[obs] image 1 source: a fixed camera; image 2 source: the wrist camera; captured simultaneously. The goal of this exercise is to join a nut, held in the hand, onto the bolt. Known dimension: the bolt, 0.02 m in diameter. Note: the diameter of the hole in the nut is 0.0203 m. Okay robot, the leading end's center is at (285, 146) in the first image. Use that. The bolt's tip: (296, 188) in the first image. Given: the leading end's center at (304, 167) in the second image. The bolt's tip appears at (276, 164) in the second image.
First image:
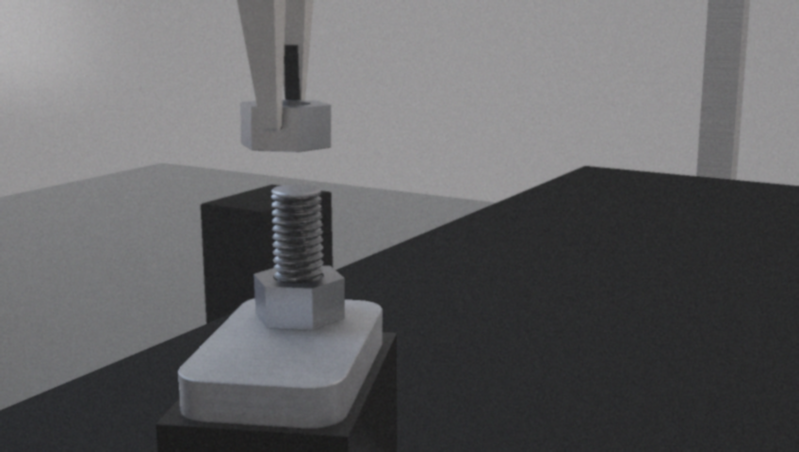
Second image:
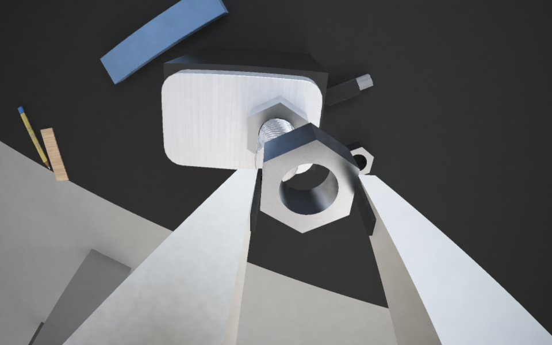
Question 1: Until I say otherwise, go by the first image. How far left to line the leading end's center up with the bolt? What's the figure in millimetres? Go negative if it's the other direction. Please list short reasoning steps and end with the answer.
Leading end at (285, 146), bolt at (296, 188)
Gap along the axis ≈ 15.1 mm
Pushed straight on, it lands at (286, 183)
Its miss has a component of 9.3 px left
Scale that way ≈ 2.54 px/mm
Offset = 9.3 / 2.54 = 3.7 mm
Final answer: -3.7
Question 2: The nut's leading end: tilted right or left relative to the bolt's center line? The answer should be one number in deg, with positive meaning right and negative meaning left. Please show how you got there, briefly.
Leading end at (285, 146)
10 mm back along its center line: (285, 121)
If it were straight, that would be at (285, 121)
The difference has a component of 0.5 px right
At about 2.54 px/mm, that's 0.5 / 2.54 = 0.2 mm
Its back end leans asin(0.2 / 10) = 1° that way, so its leading end points left
Final answer: -1
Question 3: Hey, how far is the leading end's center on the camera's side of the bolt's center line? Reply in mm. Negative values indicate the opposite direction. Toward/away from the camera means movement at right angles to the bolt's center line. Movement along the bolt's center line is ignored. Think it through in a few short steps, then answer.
The first image: leading end at (285, 146), bolt at (296, 188)
The second image: leading end at (304, 167), bolt at (276, 164)
Let g be the gap along the axis, d the offset away from the first image's camera, and s the offset to the right in the first image
s ≈ -3.7 mm
In the first image it looks 17.1 mm out along the axis: 0.98 g + 0.2 d = 17.1
In the second image it looks 10.7 mm across the axis (right is positive): 0.98 d + 0.2 s = 10.7
Solving: g = 15.1 mm, d = 11.7 mm
Final answer: -11.7
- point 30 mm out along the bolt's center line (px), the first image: (294, 112)
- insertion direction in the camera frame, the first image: [0.00, 0.97, 0.24]
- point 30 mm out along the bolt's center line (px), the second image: (275, 200)
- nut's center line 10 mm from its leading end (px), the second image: (307, 180)
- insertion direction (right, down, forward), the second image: [0.01, -0.45, 0.89]
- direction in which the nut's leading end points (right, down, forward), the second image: [-0.01, -0.47, 0.88]
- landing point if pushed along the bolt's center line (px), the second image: (301, 152)
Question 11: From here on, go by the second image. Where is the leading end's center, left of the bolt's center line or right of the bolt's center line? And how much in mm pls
11.3 mm right
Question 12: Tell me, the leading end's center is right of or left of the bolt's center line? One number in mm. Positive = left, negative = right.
-11.3
